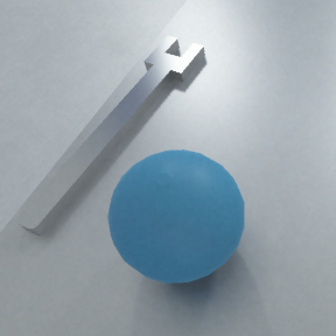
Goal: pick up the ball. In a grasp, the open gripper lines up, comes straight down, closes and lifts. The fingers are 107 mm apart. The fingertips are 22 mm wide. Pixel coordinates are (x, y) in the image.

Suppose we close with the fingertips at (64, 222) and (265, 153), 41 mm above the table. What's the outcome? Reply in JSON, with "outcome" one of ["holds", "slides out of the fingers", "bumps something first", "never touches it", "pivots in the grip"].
{"outcome": "holds"}
